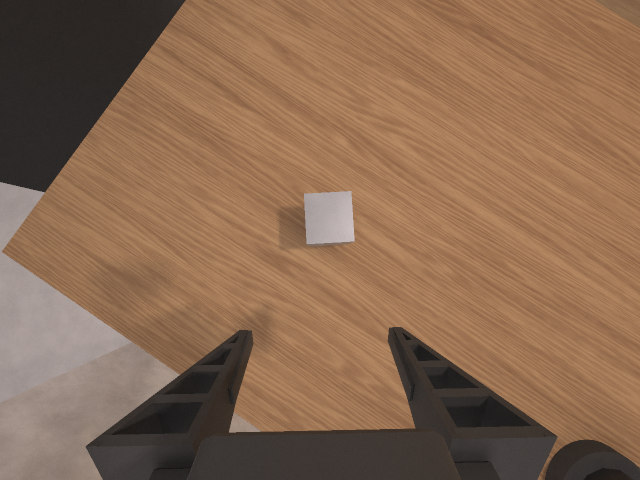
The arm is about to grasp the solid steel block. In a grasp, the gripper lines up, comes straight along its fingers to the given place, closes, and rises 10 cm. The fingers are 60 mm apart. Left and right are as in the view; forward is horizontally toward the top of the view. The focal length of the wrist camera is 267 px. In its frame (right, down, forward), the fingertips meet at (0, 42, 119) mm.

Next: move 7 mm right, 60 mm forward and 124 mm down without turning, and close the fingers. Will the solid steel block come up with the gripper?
Yes.
